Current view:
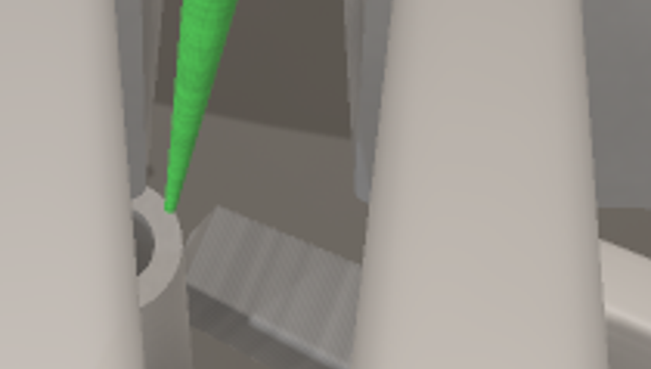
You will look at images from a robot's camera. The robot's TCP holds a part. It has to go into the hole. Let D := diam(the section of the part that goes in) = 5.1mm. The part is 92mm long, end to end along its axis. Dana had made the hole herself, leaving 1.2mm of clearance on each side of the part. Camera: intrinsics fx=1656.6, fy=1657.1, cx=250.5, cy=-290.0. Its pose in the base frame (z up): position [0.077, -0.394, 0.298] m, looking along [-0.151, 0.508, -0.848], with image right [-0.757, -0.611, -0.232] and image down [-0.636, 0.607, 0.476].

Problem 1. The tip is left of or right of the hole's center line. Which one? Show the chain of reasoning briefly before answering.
Tip at (170, 207), hole at (113, 244)
Gap along the axis ≈ 4.5 mm
Pushed straight in, it lands at (172, 228)
Its miss has a component of 60.9 px right
Scale that way ≈ 11.25 px/mm
Offset = 60.9 / 11.25 = 5.4 mm
Final answer: Right
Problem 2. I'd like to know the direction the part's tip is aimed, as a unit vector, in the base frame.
[-0.43, 0.84, -0.32]
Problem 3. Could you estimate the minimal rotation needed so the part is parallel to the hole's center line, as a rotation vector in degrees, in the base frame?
[-3, 1, 6]
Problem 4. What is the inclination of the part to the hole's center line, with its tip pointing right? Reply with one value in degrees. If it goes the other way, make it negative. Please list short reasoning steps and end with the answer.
Tip at (170, 207)
30 mm back along its center line: (201, 43)
If it were straight, that would be at (154, 42)
The difference has a component of 46.0 px right
At about 13.58 px/mm, that's 46.0 / 13.58 = 3.4 mm
Its tail end leans asin(3.4 / 30) = 7° that way, so its tip points left
Final answer: -7
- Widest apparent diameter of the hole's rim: 85 px
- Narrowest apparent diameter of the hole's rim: 79 px
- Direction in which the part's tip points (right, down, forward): [-0.11, 0.63, 0.76]
